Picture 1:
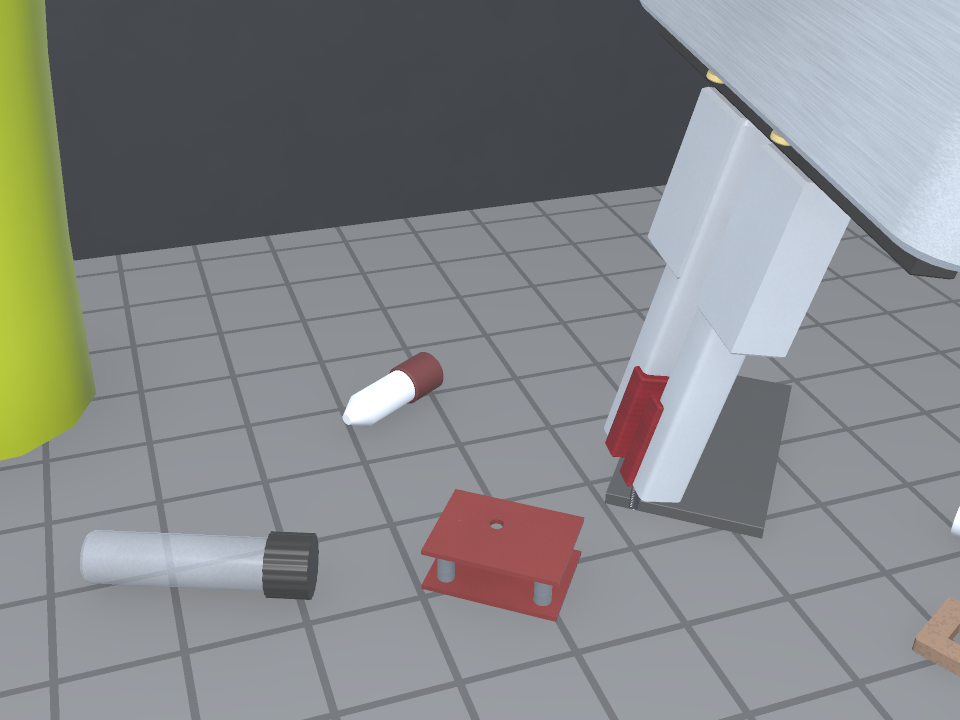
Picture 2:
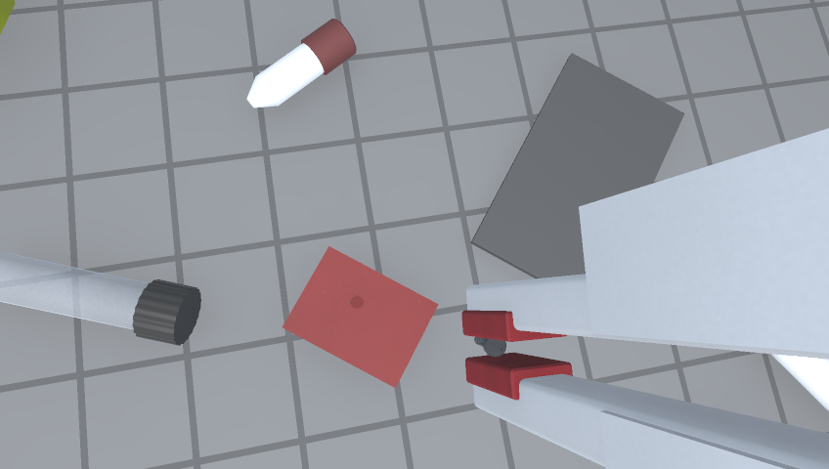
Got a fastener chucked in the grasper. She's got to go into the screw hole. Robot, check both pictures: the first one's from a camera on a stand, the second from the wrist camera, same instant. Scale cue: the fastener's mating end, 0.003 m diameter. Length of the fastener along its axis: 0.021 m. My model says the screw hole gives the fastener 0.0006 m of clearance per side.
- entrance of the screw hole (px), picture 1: [496, 524]
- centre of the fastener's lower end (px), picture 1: [633, 506]
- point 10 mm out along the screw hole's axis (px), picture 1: [497, 496]
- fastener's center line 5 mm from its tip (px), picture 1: [636, 493]
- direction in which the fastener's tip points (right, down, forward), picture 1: [-0.05, 0.81, 0.58]
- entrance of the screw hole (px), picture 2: [357, 301]
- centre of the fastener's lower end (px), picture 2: [478, 339]
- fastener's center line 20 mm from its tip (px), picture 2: [495, 345]
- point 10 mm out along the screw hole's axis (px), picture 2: [355, 299]
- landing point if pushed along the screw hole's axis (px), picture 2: [472, 339]
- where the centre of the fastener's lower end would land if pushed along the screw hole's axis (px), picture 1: [630, 538]
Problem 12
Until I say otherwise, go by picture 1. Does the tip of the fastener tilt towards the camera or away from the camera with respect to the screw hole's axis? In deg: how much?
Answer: away, 3°
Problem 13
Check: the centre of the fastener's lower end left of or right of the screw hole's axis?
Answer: right
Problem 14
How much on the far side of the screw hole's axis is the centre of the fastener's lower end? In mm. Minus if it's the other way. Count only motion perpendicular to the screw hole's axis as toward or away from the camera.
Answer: -1.2
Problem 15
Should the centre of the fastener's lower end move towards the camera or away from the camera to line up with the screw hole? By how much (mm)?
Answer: away, 1.2 mm
